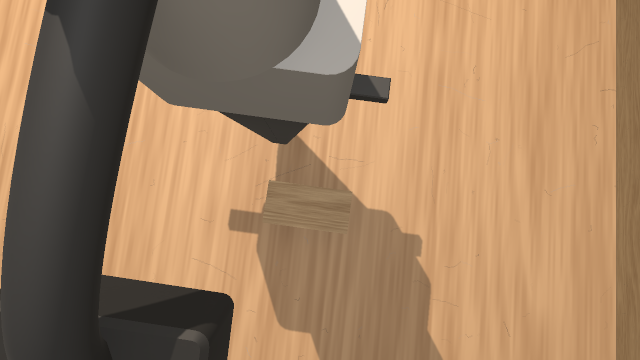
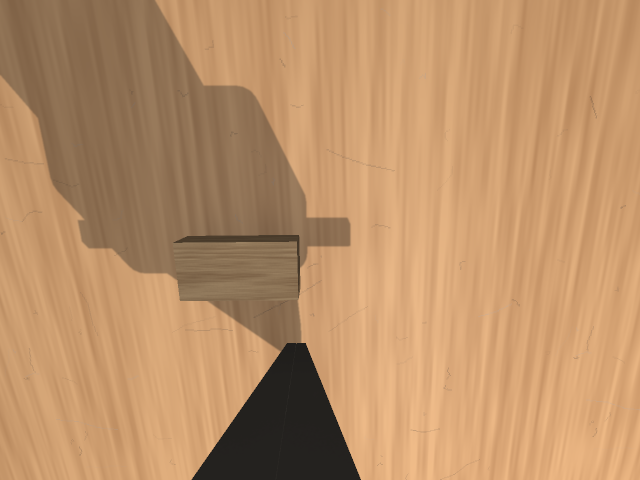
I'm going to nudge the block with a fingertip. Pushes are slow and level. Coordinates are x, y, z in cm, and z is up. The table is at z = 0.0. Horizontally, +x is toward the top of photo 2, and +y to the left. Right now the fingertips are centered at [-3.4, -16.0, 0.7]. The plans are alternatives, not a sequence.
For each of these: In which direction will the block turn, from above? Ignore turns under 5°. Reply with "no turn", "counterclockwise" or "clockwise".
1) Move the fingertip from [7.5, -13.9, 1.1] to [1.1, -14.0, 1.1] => clockwise
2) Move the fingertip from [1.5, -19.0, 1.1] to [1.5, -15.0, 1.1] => no turn
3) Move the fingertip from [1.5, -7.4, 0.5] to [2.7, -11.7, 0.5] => clockwise
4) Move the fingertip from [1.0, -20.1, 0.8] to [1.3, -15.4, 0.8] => no turn
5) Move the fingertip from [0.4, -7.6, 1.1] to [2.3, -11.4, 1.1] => clockwise
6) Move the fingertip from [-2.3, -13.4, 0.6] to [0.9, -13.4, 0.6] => no turn
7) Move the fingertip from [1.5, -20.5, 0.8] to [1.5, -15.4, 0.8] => no turn
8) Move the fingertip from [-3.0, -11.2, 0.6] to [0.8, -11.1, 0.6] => clockwise
